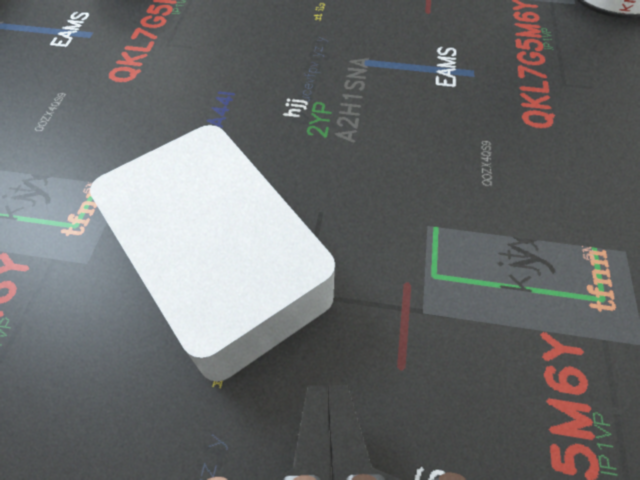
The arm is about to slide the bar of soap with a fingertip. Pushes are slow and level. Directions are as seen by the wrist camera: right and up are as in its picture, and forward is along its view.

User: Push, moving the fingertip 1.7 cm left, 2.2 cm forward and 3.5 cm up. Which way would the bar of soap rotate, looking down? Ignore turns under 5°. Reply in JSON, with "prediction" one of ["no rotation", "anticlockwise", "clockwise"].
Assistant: {"prediction": "anticlockwise"}

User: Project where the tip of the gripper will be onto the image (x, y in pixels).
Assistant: (277, 291)

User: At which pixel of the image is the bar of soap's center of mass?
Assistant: (213, 242)

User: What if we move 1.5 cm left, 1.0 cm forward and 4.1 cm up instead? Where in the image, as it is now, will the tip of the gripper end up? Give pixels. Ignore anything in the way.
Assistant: (277, 276)
